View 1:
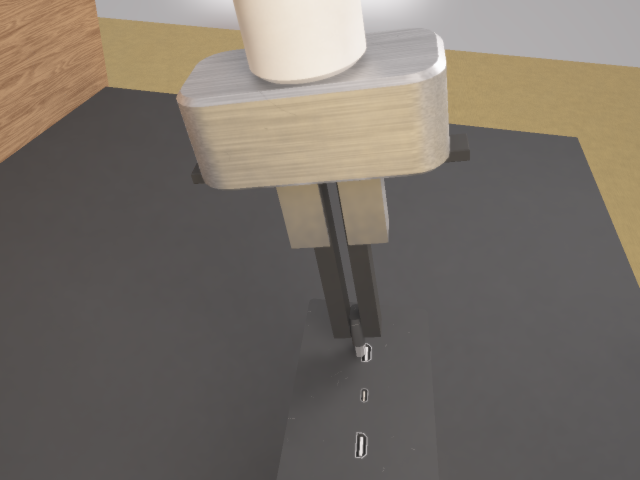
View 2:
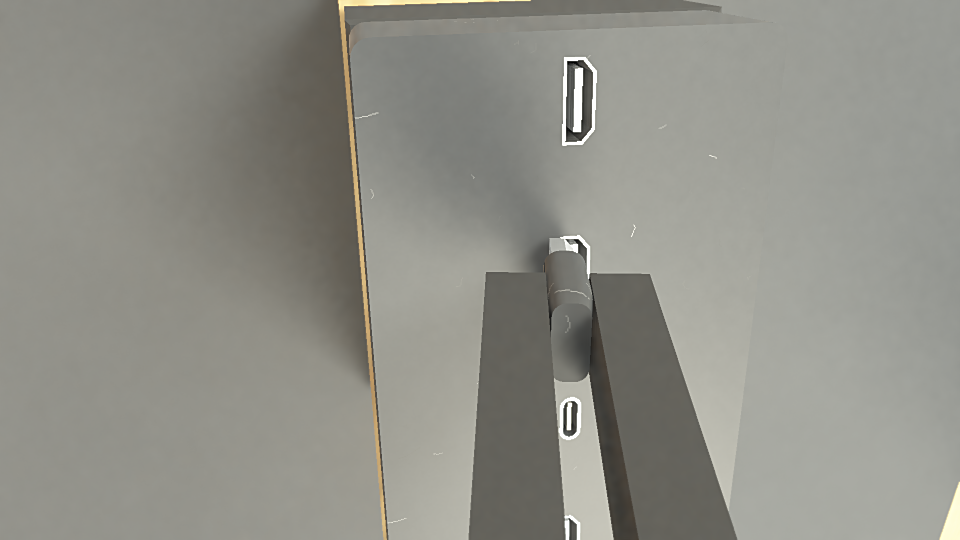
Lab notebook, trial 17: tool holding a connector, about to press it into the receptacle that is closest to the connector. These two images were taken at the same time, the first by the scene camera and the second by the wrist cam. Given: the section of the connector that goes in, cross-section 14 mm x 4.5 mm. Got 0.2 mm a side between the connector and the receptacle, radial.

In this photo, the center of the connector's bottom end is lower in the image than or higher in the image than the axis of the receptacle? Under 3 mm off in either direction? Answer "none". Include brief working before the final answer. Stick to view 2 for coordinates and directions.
Tip at (560, 272), receptacle at (574, 273)
Gap along the axis ≈ 1.5 mm
Pushed straight in, it lands at (558, 269)
Its miss has a component of 4.9 px up in the image
Scale that way ≈ 4.81 px/mm
Offset = 4.9 / 4.81 = 1.0 mm
So: none

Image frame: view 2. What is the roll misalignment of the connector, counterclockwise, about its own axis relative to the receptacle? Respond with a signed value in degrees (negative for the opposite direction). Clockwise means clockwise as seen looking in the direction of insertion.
-1

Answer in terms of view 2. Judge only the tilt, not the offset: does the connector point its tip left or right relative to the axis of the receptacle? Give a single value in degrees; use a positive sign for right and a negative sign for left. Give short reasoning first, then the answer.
Tip at (560, 272)
20 mm back along its center line: (567, 318)
If it were straight, that would be at (590, 317)
The difference has a component of 22.8 px left
At about 5.82 px/mm, that's 22.8 / 5.82 = 3.9 mm
Its tail end leans asin(3.9 / 20) = 11° that way, so its tip points right
So: 11
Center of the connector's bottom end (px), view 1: (361, 349)
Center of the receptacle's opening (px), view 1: (366, 352)
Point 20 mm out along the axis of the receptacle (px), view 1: (369, 327)
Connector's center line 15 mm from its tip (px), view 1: (358, 330)
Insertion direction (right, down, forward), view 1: [-0.04, 0.83, 0.56]
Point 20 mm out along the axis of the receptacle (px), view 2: (605, 318)
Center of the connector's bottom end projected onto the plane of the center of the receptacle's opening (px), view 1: (361, 350)
